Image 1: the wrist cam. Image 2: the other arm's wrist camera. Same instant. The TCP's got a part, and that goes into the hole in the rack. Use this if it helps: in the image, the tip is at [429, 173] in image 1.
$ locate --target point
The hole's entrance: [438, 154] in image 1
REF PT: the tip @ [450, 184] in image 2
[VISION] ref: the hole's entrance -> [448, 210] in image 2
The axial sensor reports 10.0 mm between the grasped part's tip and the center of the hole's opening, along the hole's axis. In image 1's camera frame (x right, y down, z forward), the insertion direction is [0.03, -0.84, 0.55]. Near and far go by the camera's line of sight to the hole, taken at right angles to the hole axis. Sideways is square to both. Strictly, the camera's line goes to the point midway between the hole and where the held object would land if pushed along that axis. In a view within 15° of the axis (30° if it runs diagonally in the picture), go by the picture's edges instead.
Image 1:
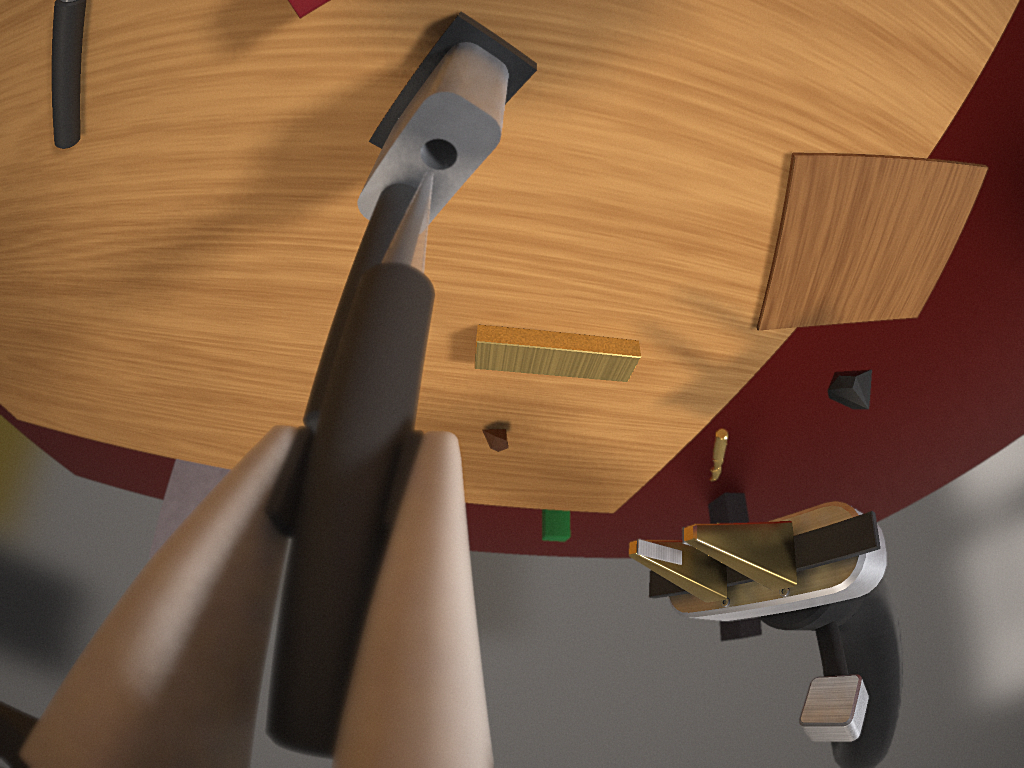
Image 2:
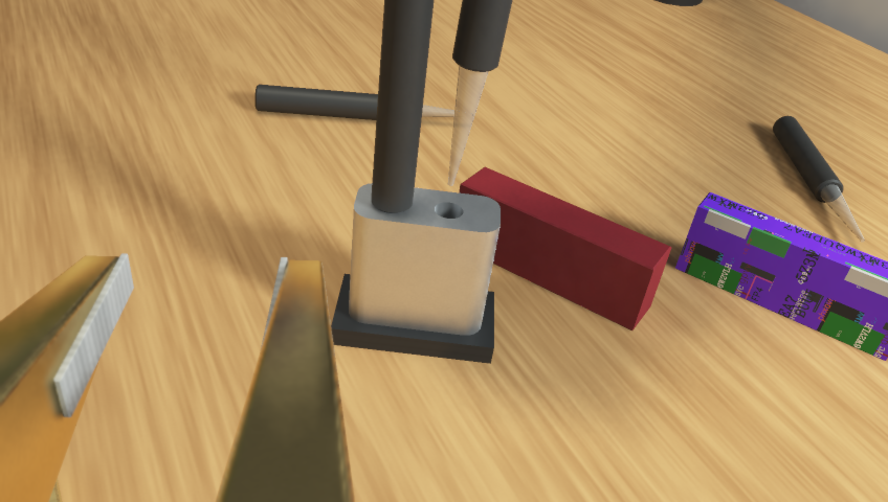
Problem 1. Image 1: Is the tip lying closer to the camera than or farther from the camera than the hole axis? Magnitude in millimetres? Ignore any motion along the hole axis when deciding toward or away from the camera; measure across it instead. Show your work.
Image 1: tip at [429, 173], hole at [438, 154]
Image 2: tip at [450, 184], hole at [448, 210]
Let g be the gap along the axis, d the offset away from image 1's camera, and s the offset to the right in image 1
s ≈ -0.8 mm
In image 1 it looks 5.5 mm out along the axis: 0.51 g + 0.86 d + 0.01 s = 5.5
In image 2 it looks 8.7 mm out along the axis: 0.84 g - 0.18 d - 0.52 s = 8.7
Solving: g = 10.0 mm, d = 0.5 mm
Answer: farther, 0.5 mm

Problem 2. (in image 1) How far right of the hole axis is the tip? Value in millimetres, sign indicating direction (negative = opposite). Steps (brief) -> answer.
Tip at [429, 173], hole at [438, 154]
Gap along the axis ≈ 10.0 mm
Pushed straight in, it lands at [435, 155]
Its miss has a component of 3.0 px left
Scale that way ≈ 3.65 px/mm
Offset = 3.0 / 3.65 = 0.8 mm
Answer: -0.8

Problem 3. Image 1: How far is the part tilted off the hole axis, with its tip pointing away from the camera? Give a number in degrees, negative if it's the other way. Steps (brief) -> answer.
If it were straight, the part would be seen about 33° from end-on
It's seen about 30° from end-on
Its tail end leans 33 - 30 = 3° closer to the camera, so its tip points farther from the camera
Answer: 3

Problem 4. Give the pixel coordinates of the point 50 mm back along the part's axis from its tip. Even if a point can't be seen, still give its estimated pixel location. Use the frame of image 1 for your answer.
[391, 311]

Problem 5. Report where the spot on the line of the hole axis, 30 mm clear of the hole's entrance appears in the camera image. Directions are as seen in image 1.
[419, 219]

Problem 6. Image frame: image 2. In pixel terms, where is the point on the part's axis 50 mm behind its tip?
[478, 44]

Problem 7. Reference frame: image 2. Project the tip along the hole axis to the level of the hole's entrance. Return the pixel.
[447, 209]
